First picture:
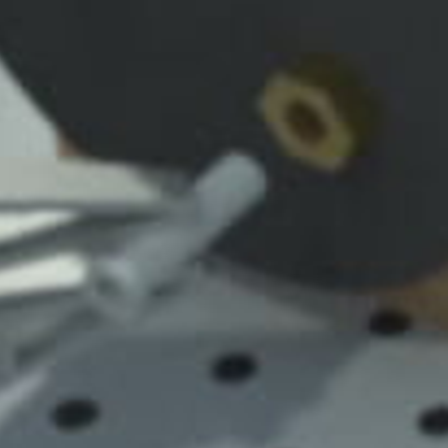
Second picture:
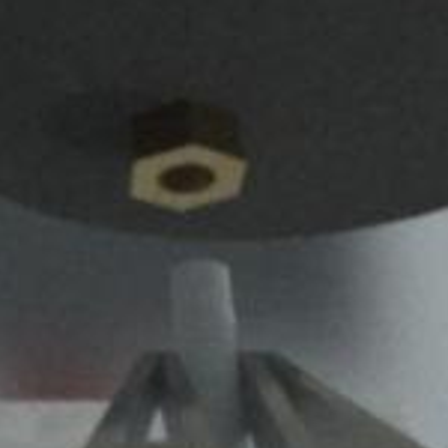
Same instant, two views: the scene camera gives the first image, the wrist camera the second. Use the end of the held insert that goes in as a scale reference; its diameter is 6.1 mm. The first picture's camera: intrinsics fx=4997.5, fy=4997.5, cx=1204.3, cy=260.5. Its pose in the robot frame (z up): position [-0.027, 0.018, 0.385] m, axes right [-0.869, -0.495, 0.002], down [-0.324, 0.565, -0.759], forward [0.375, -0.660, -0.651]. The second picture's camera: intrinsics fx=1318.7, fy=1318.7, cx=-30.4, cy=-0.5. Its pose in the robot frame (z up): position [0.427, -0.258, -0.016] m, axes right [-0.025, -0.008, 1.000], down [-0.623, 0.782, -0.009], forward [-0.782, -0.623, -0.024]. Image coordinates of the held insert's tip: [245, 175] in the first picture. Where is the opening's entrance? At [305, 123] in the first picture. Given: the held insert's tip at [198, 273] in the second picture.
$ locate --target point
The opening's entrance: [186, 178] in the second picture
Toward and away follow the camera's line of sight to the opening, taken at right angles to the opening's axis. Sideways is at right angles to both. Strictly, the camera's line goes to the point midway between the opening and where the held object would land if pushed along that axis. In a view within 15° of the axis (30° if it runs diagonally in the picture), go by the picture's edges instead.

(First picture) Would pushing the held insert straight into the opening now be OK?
Yes. It's lined up and straight, so guide it straight in.

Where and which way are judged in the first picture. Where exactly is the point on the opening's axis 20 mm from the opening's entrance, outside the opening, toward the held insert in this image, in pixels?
[201, 215]

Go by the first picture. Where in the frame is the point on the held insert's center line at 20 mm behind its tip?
[137, 270]

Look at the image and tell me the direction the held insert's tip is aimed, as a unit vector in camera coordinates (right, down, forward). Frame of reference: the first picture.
[0.50, -0.56, 0.66]

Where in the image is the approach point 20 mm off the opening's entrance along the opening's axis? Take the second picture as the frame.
[205, 346]

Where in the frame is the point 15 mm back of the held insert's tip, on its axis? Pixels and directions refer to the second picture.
[213, 409]

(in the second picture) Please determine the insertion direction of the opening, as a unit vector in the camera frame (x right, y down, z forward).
[0.01, -0.78, 0.62]

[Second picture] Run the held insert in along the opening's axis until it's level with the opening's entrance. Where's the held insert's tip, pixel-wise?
[188, 178]

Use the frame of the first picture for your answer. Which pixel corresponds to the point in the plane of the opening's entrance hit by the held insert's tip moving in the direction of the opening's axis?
[305, 121]
